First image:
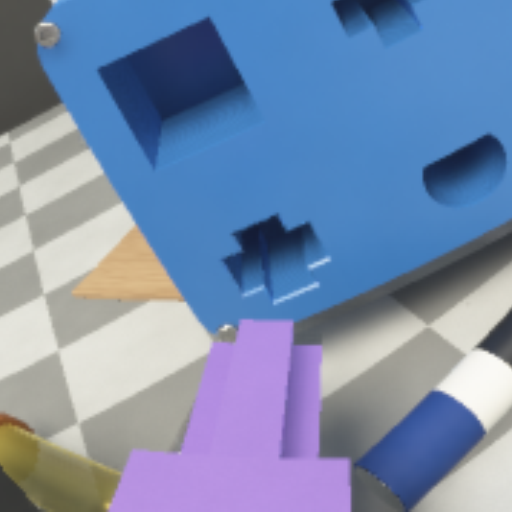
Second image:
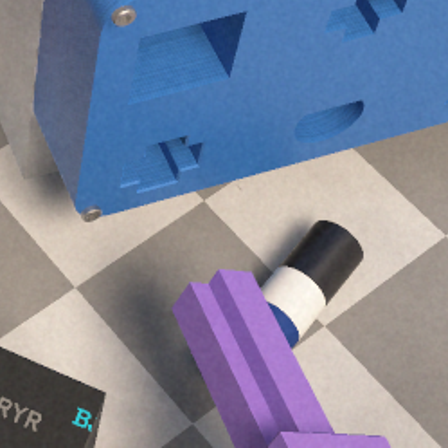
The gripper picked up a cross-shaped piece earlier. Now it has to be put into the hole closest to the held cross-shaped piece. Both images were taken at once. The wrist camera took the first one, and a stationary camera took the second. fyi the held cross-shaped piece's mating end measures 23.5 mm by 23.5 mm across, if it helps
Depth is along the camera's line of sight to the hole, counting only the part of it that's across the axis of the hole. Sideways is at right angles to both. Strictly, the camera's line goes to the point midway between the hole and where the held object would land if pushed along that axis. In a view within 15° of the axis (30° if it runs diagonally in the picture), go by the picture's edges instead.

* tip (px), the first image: [266, 365]
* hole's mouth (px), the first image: [275, 260]
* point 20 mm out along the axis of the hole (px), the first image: [281, 301]
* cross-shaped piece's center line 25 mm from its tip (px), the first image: [257, 428]
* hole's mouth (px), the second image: [162, 164]
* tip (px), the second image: [215, 298]
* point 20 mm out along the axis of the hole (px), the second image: [189, 220]
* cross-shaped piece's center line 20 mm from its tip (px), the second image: [243, 356]
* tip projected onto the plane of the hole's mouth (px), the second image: [150, 163]
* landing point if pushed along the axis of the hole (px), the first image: [256, 259]
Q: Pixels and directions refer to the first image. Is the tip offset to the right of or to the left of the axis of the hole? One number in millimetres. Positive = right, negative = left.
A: -5.0
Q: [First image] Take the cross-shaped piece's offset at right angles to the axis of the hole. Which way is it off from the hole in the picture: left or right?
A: Left
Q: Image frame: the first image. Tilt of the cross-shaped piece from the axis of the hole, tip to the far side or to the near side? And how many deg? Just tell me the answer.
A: 8.3 deg to the far side
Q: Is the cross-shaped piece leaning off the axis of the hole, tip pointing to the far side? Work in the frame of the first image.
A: yes
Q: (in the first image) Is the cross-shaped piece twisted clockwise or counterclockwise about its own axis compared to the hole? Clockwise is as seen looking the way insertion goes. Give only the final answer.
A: clockwise
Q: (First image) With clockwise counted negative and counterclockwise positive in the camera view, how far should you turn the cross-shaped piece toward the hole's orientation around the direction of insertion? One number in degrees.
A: +25.3°
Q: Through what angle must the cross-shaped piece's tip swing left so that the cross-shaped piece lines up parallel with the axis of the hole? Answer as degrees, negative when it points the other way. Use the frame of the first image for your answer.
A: 6.6
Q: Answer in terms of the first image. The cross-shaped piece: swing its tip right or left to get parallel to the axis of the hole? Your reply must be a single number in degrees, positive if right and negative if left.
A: -6.6
